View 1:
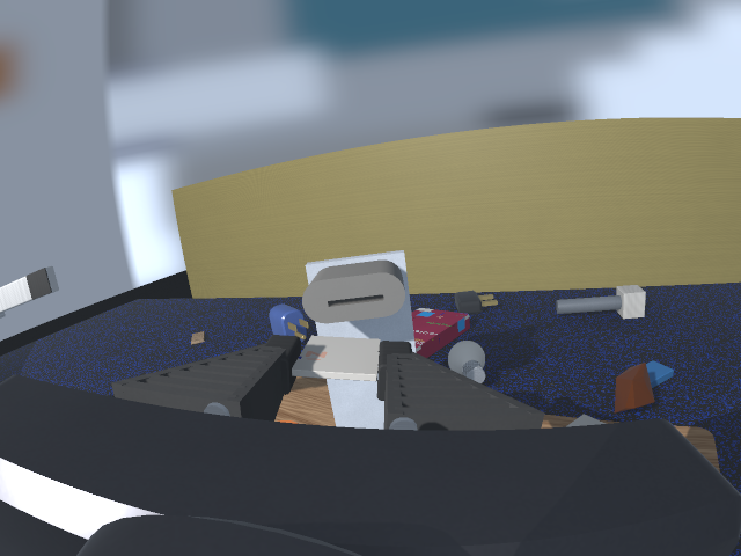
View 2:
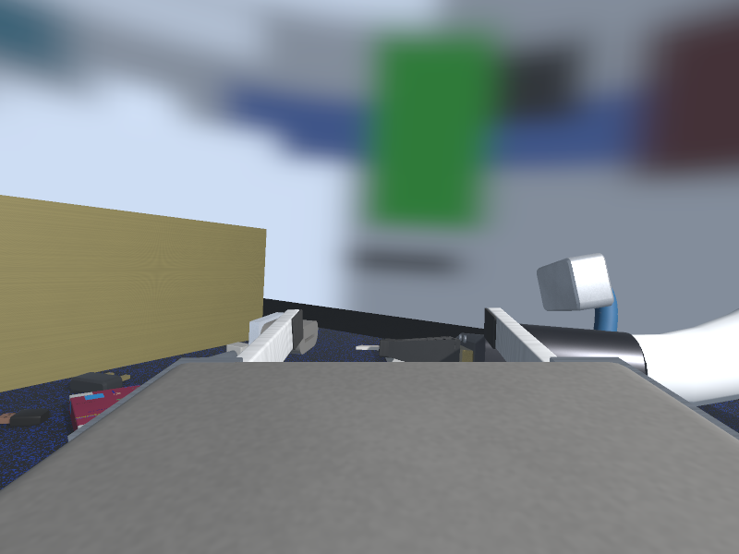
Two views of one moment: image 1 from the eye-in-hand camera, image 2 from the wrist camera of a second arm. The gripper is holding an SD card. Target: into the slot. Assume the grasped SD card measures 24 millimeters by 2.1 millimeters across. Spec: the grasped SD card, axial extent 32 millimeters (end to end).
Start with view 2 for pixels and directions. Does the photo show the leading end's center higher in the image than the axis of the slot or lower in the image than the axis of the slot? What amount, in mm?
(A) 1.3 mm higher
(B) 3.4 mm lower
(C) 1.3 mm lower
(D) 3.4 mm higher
B
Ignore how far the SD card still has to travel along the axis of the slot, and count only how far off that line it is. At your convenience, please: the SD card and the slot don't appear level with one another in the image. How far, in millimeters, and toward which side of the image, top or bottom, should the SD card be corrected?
Toward the top, 3.4 mm
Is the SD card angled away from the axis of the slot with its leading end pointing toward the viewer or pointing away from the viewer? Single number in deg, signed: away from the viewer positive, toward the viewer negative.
1
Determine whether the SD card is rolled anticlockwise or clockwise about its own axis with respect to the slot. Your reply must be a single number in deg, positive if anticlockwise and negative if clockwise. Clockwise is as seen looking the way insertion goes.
-10
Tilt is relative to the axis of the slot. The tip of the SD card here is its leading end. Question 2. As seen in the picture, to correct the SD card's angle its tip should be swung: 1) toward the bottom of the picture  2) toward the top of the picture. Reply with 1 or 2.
2
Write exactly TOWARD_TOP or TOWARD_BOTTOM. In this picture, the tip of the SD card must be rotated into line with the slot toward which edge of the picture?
TOWARD_TOP
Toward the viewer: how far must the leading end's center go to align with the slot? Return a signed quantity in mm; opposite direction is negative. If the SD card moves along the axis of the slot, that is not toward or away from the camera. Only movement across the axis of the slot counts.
-0.5
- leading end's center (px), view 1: (345, 340)
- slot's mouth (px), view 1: (355, 300)
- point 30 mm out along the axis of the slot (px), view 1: (349, 324)
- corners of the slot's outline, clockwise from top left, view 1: (327, 301), (383, 294), (384, 300), (328, 306)
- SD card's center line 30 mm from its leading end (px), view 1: (334, 373)
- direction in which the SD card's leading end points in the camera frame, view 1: [0.04, -0.17, 0.98]
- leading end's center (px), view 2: (358, 347)
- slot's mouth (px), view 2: (309, 337)
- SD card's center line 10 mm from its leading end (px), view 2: (372, 347)
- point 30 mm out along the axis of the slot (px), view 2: (349, 341)
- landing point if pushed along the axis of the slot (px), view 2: (309, 342)
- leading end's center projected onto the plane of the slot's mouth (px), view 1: (353, 308)
